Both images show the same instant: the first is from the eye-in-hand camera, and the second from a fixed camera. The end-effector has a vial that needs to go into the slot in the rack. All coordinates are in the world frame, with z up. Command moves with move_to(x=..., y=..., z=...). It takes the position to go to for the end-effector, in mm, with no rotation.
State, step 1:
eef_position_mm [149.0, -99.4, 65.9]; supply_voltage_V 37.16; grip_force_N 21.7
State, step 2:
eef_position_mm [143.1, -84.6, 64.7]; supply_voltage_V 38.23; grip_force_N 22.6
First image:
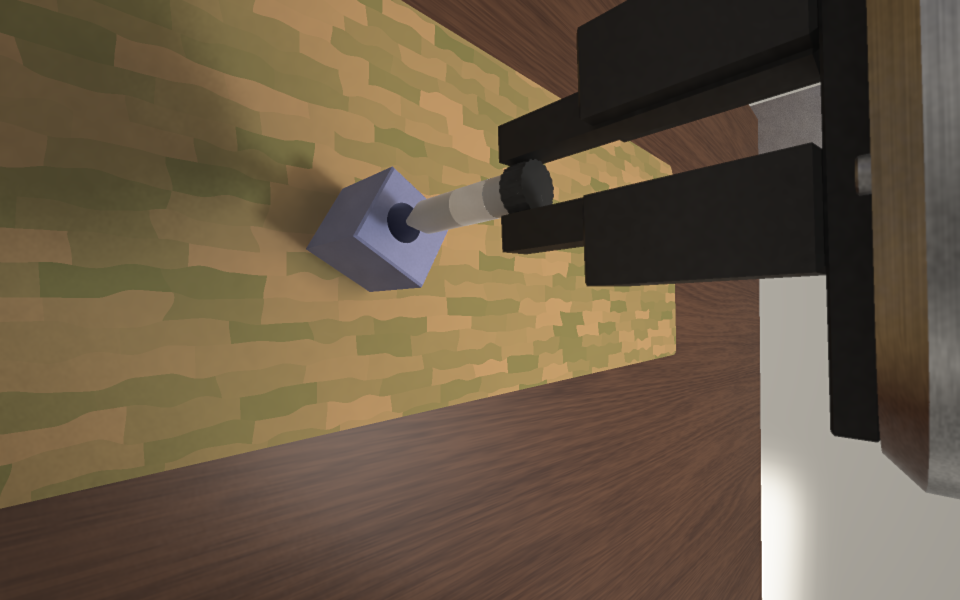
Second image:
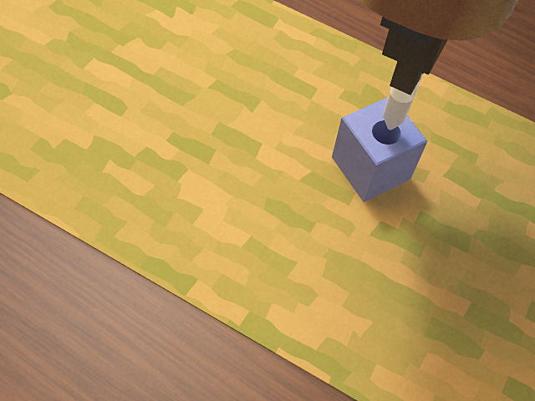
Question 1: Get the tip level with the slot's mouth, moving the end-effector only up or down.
move_to(x=143.1, y=-84.6, z=60.2)

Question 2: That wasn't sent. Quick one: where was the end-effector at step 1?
[149.0, -99.4, 65.9]

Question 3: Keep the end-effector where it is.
move_to(x=143.1, y=-84.6, z=64.7)
